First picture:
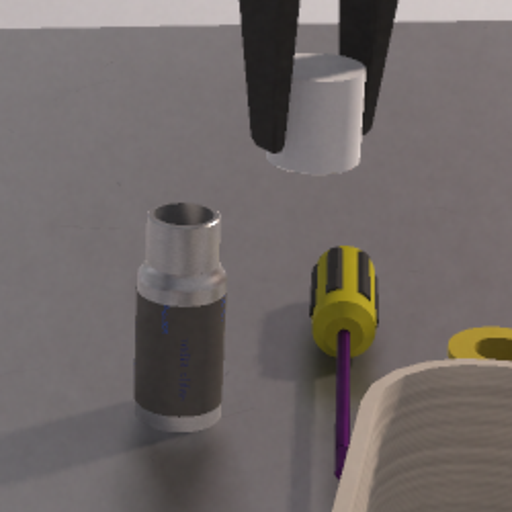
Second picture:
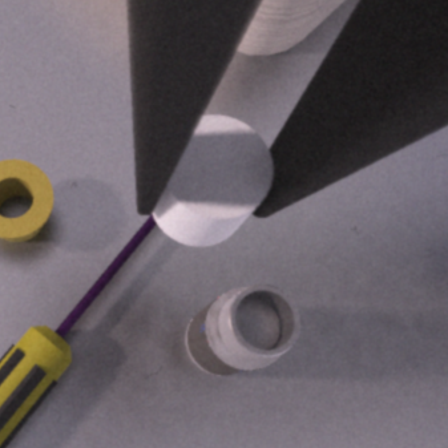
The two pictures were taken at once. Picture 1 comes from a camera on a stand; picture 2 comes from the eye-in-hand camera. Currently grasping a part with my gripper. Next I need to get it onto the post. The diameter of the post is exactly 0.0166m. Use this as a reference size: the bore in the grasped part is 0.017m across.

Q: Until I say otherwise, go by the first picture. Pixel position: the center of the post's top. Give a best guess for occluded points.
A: (183, 214)
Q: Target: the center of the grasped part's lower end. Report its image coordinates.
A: (312, 158)
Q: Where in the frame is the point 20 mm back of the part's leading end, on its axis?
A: (317, 71)
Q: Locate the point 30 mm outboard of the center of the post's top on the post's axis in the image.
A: (188, 87)
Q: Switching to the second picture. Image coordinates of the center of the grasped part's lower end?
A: (197, 200)
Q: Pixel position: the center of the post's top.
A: (264, 319)
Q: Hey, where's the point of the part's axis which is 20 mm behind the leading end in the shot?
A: (216, 167)
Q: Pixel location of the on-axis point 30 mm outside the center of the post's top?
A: (311, 298)
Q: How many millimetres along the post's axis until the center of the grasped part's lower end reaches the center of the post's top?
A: 17.4 mm
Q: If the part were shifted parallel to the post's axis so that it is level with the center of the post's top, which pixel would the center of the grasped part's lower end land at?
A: (184, 223)
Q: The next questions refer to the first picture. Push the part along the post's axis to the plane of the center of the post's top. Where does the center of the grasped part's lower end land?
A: (308, 232)
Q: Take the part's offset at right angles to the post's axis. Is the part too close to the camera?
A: Yes.
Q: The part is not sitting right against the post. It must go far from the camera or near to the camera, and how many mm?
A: Far from the camera, by 7.6 mm.
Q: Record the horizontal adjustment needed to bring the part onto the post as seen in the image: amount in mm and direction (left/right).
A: 27.8 mm left
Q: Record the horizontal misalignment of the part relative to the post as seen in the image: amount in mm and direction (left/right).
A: 27.8 mm right
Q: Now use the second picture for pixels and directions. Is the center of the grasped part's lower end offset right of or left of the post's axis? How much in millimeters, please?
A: left, 17.5 mm
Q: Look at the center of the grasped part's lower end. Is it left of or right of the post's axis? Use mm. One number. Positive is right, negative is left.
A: -17.5
